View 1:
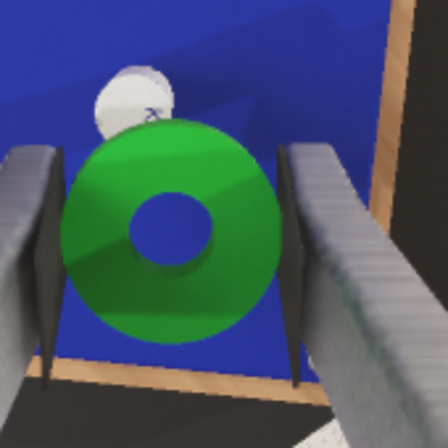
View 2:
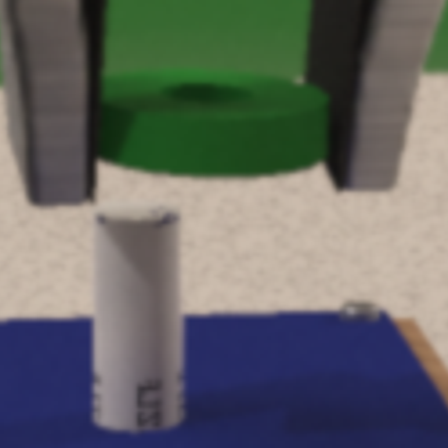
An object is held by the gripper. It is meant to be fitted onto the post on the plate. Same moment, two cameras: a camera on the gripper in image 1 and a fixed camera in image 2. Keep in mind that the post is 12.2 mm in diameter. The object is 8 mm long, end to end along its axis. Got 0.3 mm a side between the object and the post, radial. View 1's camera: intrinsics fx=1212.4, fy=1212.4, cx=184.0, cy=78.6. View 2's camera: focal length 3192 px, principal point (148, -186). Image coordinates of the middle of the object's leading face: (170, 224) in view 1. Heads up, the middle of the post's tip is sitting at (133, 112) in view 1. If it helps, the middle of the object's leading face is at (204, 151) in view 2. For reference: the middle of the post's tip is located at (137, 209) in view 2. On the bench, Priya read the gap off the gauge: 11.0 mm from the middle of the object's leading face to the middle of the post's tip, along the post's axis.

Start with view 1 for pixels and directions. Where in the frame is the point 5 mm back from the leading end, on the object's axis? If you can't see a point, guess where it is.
(171, 231)
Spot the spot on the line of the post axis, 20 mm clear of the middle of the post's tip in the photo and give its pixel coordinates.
(127, 125)
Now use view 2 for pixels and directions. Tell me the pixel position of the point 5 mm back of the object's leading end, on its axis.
(205, 114)
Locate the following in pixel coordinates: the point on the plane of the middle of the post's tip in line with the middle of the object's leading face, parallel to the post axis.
(204, 233)
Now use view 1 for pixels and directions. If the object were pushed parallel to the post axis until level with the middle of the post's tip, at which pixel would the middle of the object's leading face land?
(170, 211)
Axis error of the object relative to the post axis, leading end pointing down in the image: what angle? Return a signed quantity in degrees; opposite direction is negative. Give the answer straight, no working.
-1
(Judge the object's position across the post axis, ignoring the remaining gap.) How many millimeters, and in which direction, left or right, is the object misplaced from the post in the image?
6.0 mm, right
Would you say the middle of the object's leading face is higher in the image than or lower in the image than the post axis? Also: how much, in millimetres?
Lower, 15.9 mm
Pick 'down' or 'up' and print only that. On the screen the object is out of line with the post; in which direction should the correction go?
up
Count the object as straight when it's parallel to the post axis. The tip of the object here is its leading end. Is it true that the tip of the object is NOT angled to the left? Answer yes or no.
no
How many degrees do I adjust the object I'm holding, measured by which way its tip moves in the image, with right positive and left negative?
2°
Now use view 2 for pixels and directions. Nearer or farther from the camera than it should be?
nearer
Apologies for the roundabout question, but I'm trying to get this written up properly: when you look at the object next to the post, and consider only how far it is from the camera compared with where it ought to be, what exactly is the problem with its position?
It's too close to the camera
